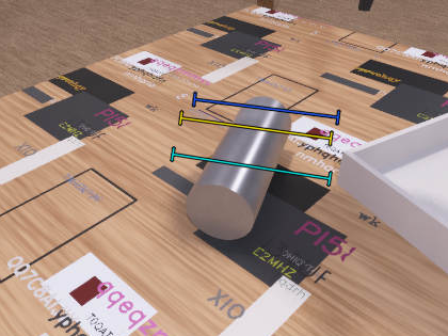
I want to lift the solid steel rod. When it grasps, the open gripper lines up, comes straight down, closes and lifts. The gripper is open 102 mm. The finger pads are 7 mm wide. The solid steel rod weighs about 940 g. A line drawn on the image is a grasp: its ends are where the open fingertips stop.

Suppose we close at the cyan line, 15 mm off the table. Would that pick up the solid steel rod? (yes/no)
yes
